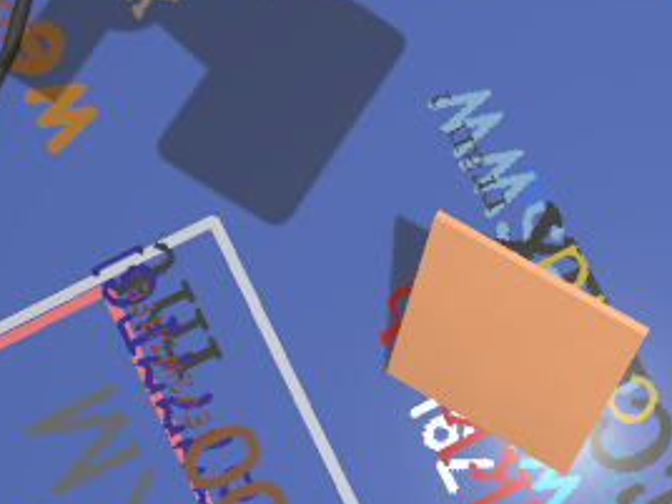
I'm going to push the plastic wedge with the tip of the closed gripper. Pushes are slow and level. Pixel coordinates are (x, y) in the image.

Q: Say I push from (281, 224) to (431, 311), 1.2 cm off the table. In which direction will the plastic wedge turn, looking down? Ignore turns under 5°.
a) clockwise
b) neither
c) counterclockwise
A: b
